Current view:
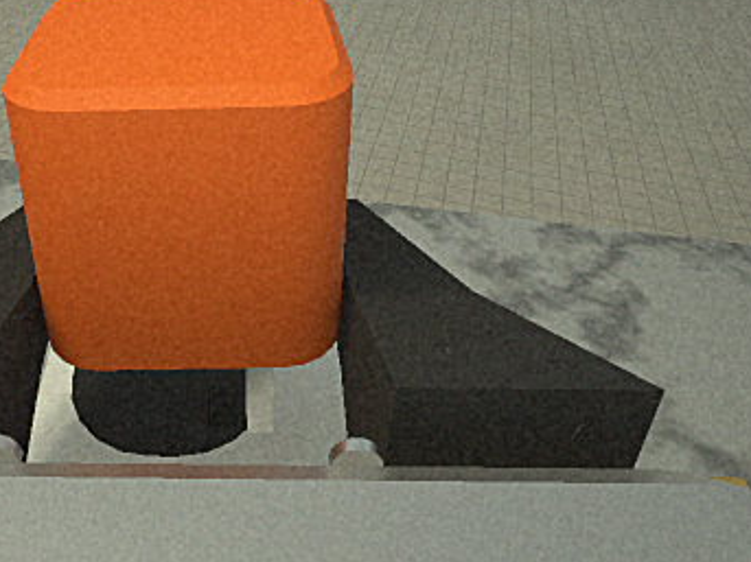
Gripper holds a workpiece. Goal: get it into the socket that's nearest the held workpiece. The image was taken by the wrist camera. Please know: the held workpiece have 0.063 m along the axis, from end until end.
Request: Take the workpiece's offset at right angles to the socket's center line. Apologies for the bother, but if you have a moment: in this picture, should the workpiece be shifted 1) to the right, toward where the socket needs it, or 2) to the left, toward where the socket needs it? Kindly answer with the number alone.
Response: 2
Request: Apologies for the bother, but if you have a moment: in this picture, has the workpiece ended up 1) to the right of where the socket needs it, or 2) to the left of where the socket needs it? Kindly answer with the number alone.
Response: 1
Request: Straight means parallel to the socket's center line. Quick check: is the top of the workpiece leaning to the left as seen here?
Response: Yes.
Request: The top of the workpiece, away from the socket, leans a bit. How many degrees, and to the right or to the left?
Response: 2° to the left
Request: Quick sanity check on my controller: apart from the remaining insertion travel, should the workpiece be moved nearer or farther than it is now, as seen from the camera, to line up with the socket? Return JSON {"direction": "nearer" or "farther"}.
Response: {"direction": "farther"}
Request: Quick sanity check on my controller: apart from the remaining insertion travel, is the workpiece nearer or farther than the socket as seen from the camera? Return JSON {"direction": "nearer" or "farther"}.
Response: {"direction": "nearer"}
